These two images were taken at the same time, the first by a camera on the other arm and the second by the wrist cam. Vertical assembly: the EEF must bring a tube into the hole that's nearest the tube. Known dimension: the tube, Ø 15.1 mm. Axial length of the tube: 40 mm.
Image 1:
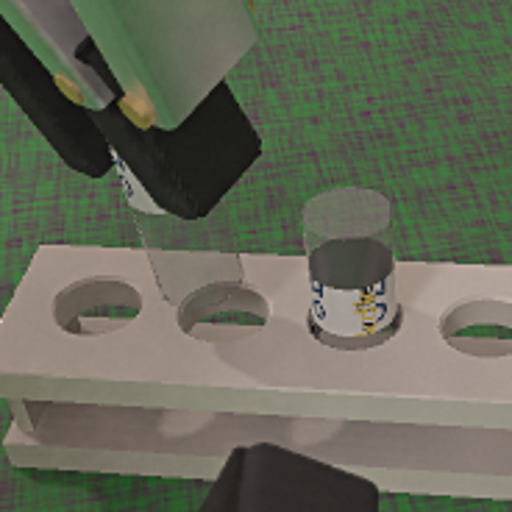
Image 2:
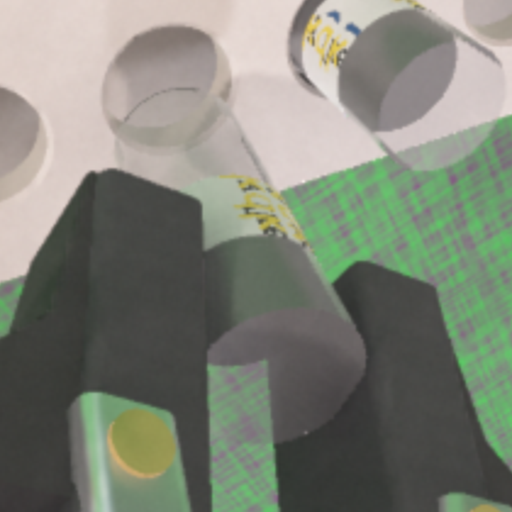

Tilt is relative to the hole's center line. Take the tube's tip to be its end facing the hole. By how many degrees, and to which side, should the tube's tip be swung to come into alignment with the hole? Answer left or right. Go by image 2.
5 degrees, left
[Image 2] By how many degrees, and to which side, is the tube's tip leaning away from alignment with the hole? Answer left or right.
5 degrees, right
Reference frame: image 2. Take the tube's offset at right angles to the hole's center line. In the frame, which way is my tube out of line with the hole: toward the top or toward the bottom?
bottom
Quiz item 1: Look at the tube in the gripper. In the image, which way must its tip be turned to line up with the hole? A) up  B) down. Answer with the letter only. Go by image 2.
B
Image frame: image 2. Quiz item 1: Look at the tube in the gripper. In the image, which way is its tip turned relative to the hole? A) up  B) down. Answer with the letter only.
A
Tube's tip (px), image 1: x=202, y=284
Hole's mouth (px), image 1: x=224, y=311
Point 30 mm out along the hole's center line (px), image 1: x=198, y=164
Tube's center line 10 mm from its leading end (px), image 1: x=188, y=237
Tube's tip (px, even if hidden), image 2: x=176, y=142
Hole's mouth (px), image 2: x=171, y=90
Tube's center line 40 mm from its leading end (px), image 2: x=278, y=379
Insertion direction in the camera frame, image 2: [-0.28, -0.51, 0.81]
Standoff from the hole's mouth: 7.8 mm
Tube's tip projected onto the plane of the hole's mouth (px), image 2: x=158, y=114
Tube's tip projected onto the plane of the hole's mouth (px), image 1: x=209, y=319
